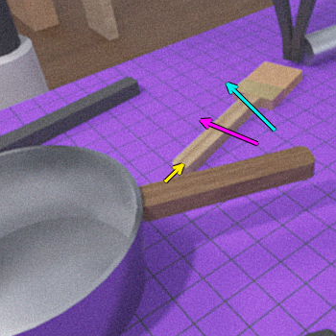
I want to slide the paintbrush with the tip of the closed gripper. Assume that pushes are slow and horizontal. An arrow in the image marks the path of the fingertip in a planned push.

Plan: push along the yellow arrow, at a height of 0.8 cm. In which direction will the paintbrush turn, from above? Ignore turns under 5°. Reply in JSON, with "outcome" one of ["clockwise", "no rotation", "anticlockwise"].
{"outcome": "no rotation"}
